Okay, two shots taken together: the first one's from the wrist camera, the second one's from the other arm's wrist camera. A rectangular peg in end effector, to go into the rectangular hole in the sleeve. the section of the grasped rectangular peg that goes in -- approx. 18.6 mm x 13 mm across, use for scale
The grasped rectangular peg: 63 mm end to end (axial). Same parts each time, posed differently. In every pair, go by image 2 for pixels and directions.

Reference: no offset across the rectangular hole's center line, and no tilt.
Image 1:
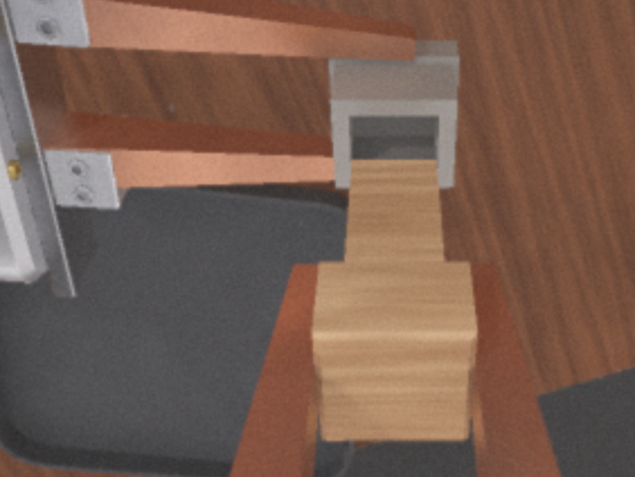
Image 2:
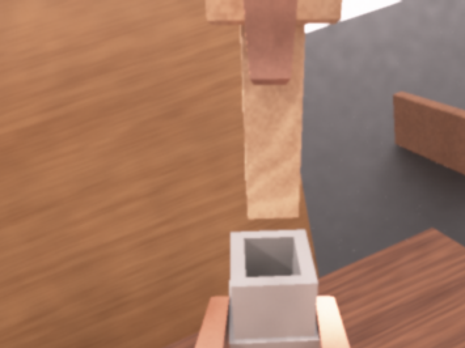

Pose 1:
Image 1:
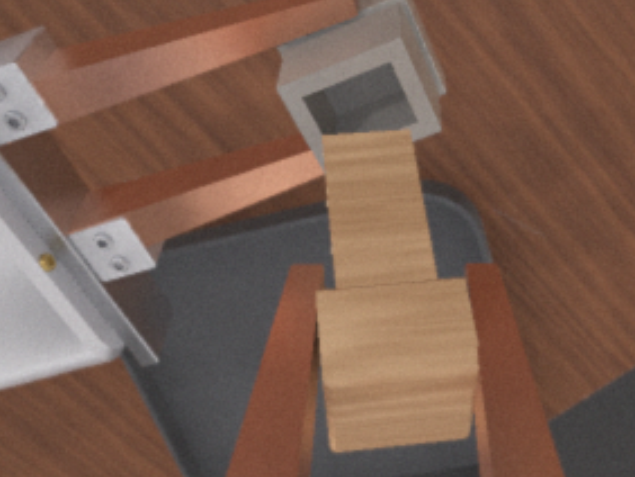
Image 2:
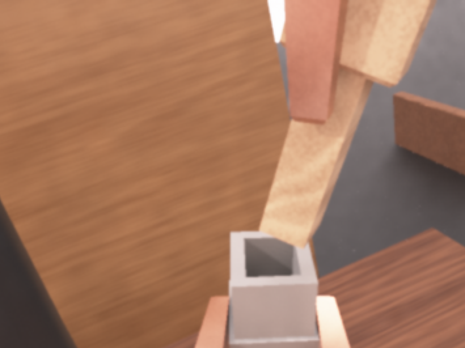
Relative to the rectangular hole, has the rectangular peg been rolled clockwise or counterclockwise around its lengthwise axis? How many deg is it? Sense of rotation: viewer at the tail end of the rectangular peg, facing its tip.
23° clockwise

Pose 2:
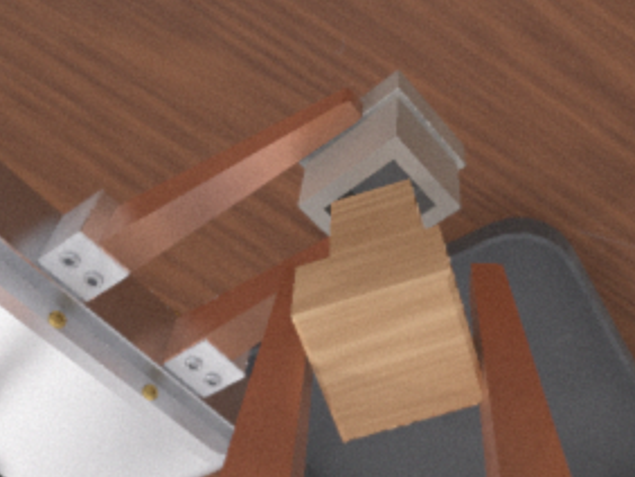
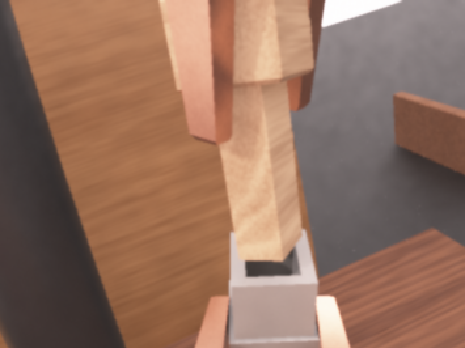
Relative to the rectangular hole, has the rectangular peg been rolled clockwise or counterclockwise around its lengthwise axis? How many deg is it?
23° clockwise

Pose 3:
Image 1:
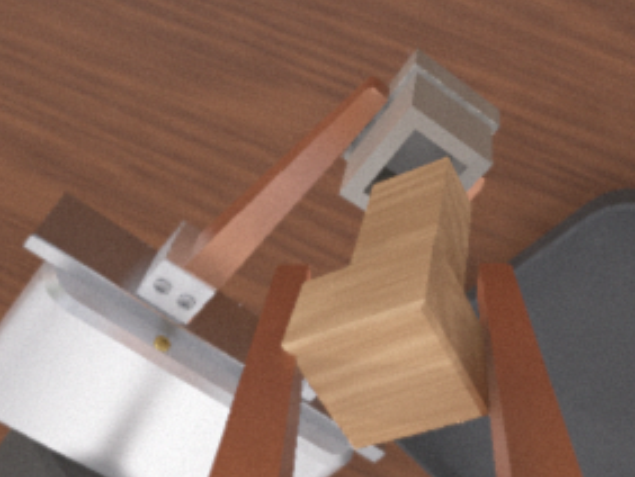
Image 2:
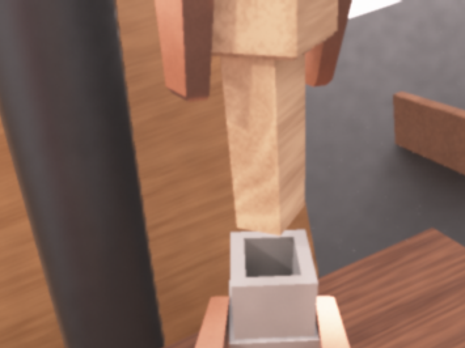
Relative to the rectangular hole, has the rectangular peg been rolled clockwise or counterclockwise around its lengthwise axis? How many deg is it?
27° clockwise

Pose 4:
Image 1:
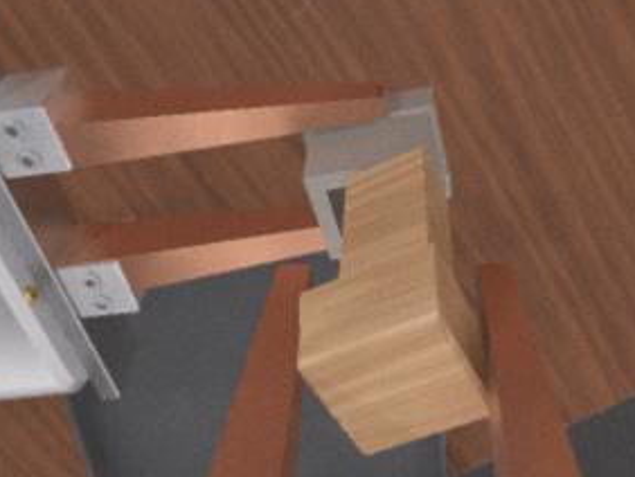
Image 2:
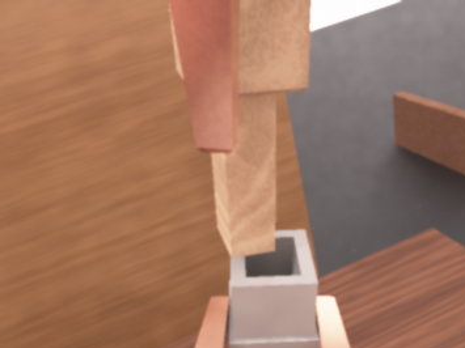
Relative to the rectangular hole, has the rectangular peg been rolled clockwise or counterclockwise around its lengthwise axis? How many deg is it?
13° counterclockwise
